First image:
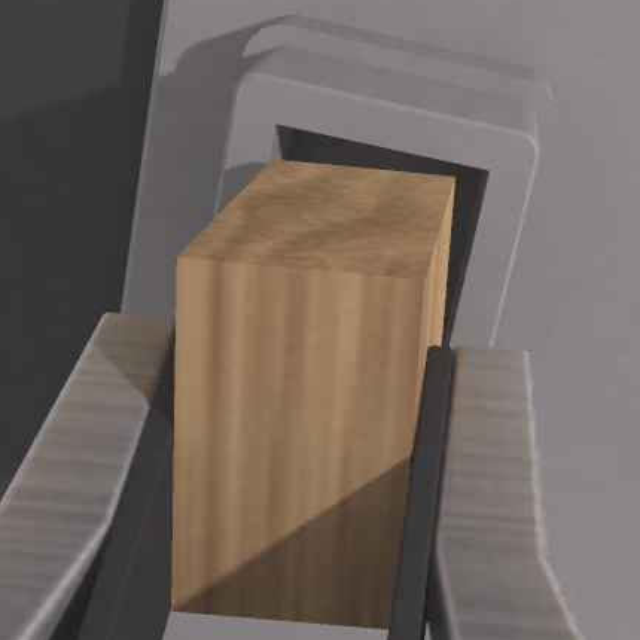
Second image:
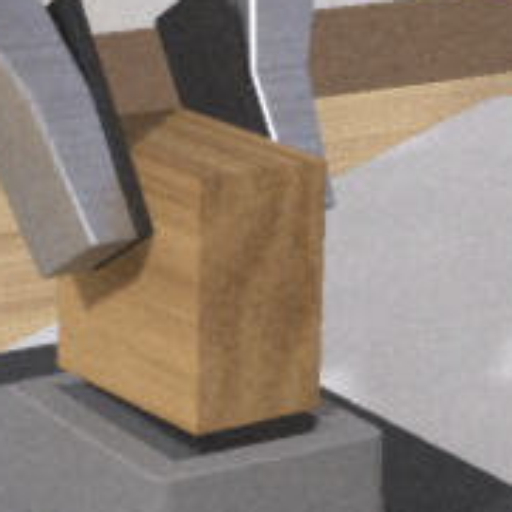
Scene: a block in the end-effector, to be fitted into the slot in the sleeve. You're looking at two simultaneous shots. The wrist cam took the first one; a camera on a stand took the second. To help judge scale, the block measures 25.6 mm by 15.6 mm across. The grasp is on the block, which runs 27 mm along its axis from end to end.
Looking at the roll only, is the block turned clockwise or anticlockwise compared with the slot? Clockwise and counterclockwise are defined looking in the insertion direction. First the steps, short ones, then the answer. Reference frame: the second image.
Across its leading end, its midline runs from [124, 399] to [246, 373]
Matched to the slot, that would run from [119, 396] to [251, 376]
So it's rolled about 8° anticlockwise
Answer: anticlockwise
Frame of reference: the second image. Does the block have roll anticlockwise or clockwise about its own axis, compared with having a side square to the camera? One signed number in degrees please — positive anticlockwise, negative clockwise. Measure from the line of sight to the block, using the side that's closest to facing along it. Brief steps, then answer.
Across its leading end, its midline runs from [124, 399] to [246, 373]
Square to the camera, that would run from [112, 385] to [260, 387]
So it's rolled about 35° anticlockwise
Answer: 35
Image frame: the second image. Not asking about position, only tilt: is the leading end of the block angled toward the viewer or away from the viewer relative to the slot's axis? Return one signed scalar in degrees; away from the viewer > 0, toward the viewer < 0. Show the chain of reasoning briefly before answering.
If it were straight, the block would be seen about 72° from end-on
It's seen about 71° from end-on
Its back end leans 72 - 71 = 1° toward the viewer, so its leading end points away from the viewer
Answer: 1
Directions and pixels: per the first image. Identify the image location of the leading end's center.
[355, 308]
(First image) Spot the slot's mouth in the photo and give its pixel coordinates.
[353, 298]
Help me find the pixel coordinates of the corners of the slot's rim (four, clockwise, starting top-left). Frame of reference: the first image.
[275, 123], [489, 170], [423, 455], [225, 417]
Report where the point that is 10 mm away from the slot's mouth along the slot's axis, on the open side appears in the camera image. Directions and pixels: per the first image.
[338, 345]
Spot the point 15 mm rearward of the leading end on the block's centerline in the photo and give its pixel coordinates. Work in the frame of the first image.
[324, 379]
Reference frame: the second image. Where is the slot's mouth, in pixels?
[191, 406]
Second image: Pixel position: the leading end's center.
[186, 386]
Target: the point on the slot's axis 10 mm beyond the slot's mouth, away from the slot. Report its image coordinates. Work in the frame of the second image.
[187, 316]
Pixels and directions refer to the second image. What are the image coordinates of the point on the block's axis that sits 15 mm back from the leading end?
[188, 249]
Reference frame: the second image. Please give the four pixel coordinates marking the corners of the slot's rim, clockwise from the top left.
[52, 386], [206, 357], [336, 427], [174, 461]
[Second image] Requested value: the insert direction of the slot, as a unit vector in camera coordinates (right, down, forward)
[-0.02, 0.94, 0.34]
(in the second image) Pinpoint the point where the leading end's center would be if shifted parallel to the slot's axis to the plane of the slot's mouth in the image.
[187, 407]
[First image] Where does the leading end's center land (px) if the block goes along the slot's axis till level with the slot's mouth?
[359, 298]
